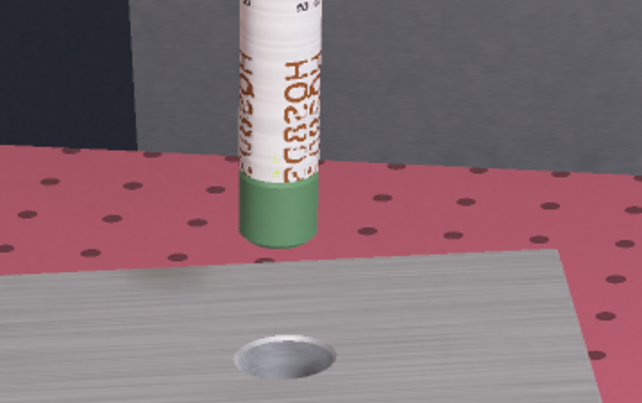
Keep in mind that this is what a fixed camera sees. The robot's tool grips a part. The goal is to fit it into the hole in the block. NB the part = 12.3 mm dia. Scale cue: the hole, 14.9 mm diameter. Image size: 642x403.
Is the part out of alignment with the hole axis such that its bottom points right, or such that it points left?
left
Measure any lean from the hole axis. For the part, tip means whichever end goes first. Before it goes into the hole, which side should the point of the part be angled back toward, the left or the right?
It should be angled back toward the right.
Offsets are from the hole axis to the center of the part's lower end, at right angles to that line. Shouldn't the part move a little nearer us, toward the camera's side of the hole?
Yes
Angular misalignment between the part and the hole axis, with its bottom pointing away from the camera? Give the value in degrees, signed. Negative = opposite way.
2
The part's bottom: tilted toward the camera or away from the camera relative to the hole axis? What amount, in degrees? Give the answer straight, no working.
away, 2°
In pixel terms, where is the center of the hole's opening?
(285, 357)
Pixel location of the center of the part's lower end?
(277, 235)
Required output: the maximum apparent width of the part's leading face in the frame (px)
66 px
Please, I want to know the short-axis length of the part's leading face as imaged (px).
28 px
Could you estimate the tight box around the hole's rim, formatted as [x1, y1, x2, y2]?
[237, 337, 332, 377]
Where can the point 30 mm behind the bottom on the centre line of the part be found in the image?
(280, 57)
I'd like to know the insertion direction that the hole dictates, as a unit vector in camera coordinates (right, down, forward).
[-0.02, 0.91, 0.42]
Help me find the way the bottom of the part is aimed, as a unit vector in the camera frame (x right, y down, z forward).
[-0.07, 0.89, 0.44]
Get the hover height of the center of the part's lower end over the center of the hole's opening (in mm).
20.0 mm
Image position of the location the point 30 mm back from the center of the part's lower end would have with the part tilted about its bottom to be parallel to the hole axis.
(270, 54)
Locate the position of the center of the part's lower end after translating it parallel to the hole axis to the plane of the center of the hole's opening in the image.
(282, 351)
